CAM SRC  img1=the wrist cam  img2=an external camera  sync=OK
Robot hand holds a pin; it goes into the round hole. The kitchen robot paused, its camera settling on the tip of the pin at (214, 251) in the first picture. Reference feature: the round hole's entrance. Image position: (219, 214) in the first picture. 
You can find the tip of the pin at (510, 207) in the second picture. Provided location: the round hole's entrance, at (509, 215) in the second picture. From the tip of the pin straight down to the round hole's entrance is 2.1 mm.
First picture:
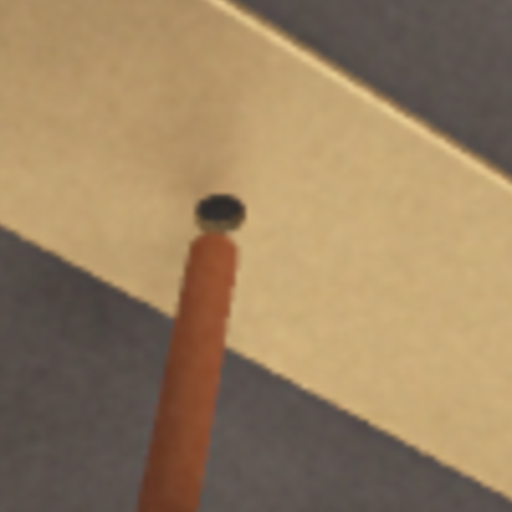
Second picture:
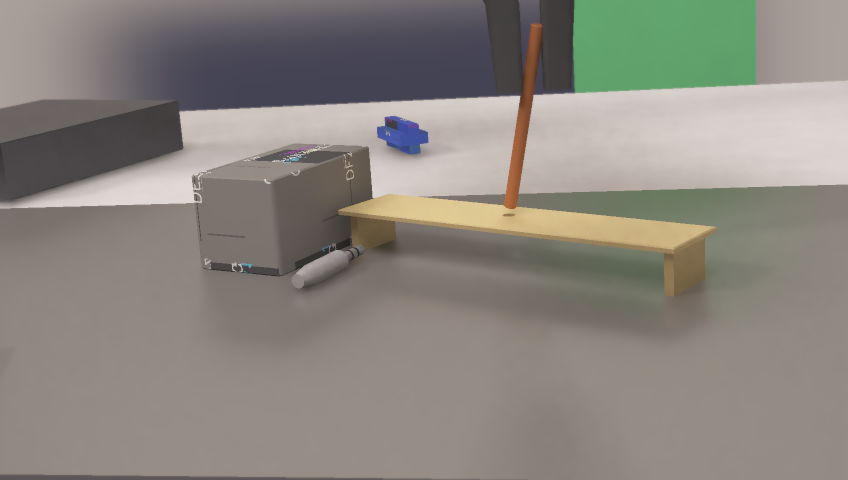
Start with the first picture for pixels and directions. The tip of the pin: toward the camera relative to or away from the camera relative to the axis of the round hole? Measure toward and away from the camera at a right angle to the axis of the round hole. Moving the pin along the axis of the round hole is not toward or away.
Away
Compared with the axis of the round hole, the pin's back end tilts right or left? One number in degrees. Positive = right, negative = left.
-10
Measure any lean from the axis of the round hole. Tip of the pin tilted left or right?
Right
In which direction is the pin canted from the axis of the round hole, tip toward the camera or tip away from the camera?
Away
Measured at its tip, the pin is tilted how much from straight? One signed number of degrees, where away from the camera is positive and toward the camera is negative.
+8°
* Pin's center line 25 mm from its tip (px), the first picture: (177, 454)
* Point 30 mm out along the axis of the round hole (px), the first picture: (256, 498)
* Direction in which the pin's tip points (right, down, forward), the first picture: [0.16, -0.58, 0.80]
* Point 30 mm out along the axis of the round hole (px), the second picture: (504, 121)
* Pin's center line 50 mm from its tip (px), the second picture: (533, 52)
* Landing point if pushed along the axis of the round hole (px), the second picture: (510, 213)
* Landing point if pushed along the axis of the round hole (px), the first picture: (212, 234)
